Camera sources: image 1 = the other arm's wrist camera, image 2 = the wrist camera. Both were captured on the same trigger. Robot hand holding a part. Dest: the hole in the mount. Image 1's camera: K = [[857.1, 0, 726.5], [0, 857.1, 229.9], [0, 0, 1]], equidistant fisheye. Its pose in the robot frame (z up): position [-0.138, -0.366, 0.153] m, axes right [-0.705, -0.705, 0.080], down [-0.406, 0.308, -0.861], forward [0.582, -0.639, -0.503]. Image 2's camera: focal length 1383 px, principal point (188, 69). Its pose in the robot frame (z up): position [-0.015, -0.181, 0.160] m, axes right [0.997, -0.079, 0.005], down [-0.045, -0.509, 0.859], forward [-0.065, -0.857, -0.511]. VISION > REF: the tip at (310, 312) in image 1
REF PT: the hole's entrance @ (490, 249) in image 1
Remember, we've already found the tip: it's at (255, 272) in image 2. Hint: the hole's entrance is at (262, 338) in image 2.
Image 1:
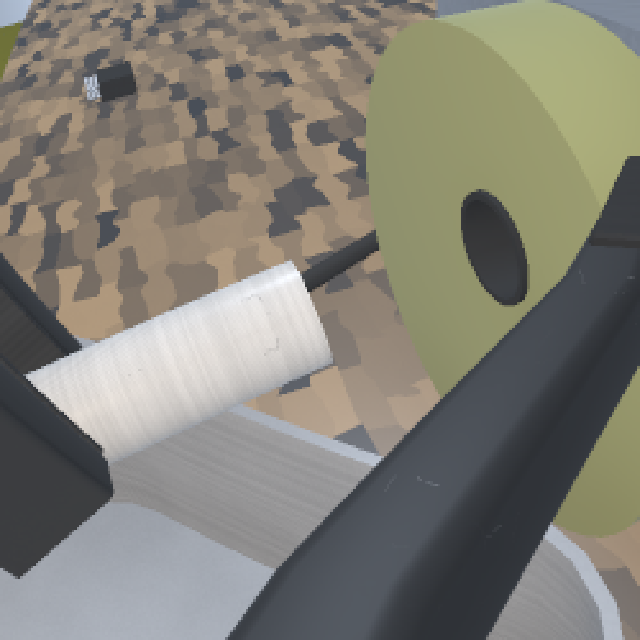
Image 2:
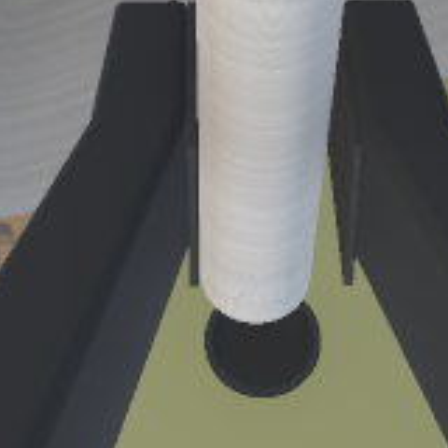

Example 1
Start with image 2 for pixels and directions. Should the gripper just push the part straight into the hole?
No. Swing the part's rear end 4° to the left and 5° toward the viewer, pivoting on its tip. Move the part 1.4 mm away from the viewer. Then guide it straight in.
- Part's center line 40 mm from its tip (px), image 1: (96, 406)
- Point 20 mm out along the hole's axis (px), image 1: (393, 286)
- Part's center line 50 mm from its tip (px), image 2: (264, 103)
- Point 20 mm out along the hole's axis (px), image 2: (258, 299)
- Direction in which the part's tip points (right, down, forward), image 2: [0.02, 0.58, 0.81]
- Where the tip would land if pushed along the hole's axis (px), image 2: (262, 345)
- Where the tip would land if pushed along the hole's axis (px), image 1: (489, 243)
